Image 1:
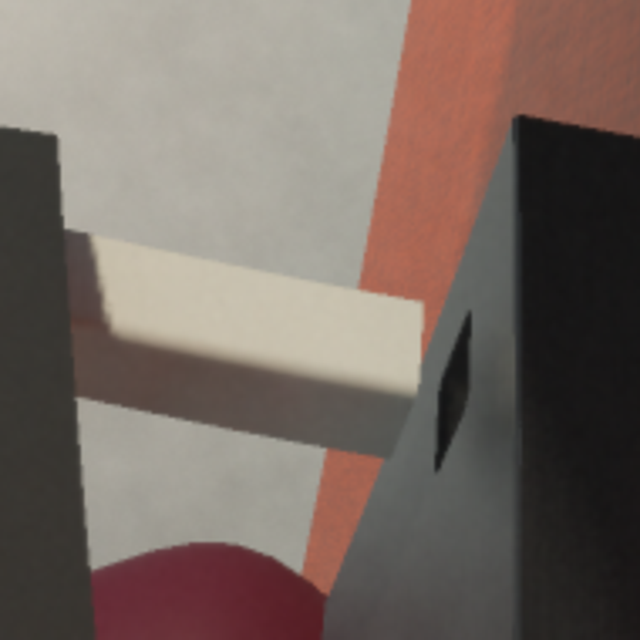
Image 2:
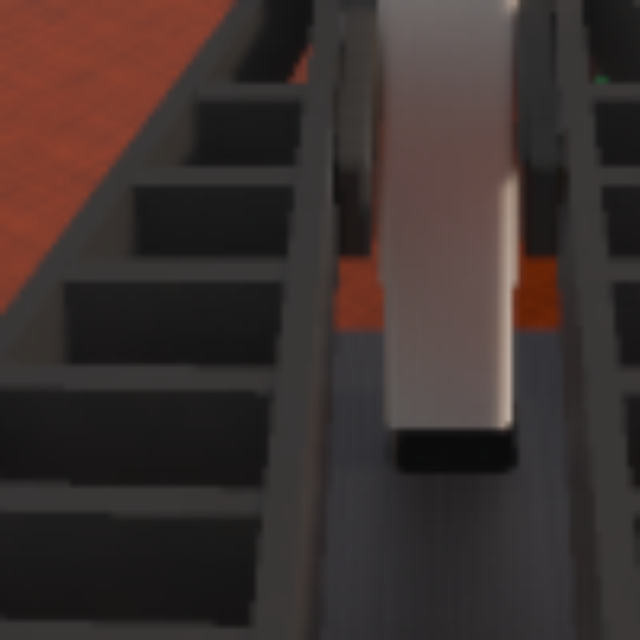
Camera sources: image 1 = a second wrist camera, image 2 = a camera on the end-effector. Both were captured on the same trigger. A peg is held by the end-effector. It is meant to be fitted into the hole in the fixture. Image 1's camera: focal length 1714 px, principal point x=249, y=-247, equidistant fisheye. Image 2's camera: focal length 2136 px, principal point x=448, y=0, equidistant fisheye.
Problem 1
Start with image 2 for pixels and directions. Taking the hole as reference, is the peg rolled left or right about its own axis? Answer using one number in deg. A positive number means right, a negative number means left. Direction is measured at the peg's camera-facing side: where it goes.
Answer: 0
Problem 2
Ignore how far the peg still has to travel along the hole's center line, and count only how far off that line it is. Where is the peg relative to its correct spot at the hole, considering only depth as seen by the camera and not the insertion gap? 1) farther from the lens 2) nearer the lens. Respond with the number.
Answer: 1
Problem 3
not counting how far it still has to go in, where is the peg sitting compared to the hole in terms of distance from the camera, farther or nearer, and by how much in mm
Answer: farther, 0.7 mm
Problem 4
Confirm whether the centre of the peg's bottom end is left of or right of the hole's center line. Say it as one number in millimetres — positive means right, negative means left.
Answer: -0.5
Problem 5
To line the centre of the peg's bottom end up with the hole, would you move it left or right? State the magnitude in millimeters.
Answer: 0.5 mm right
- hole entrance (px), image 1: x=453, y=392
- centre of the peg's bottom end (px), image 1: x=406, y=381
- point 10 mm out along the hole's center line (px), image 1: x=333, y=370
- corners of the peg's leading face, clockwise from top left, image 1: x=423, y=295, x=418, y=389, x=388, y=466, x=394, y=374
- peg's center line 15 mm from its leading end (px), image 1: x=226, y=346
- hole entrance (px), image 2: x=453, y=431
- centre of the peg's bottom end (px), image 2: x=447, y=390
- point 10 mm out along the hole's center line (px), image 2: x=453, y=337
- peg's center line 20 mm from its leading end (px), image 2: x=447, y=191
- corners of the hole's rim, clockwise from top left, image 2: x=392, y=392, x=514, y=392, x=517, y=472, x=389, y=472
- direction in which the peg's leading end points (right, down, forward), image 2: [0.00, 0.88, 0.47]
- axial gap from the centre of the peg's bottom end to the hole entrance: 3.9 mm
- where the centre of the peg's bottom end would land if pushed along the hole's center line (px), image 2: x=447, y=426
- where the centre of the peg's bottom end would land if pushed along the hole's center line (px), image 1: x=451, y=389
